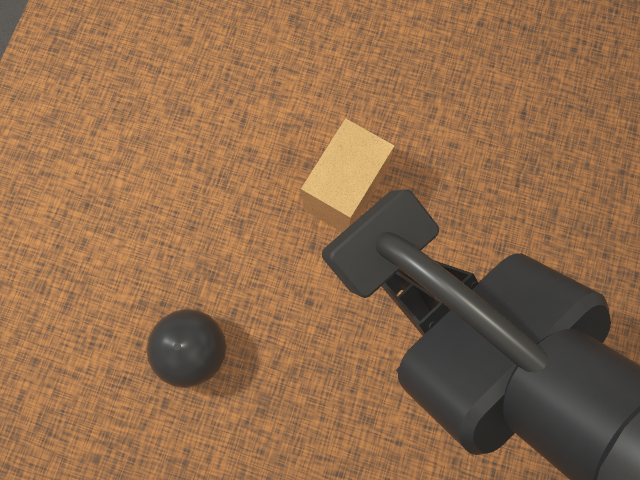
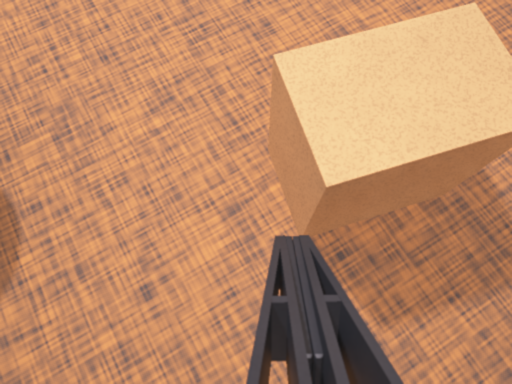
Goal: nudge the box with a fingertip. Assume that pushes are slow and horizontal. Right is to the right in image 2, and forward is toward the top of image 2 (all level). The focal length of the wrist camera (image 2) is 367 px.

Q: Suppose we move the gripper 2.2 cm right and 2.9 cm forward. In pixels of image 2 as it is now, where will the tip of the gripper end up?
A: (356, 161)

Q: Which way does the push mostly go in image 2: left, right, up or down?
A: up

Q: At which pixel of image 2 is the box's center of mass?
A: (374, 138)

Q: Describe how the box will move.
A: It slides along with almost no turn.

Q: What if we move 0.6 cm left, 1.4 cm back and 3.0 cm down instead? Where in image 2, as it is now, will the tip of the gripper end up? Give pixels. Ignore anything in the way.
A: (268, 306)

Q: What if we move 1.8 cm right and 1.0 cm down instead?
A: (345, 258)
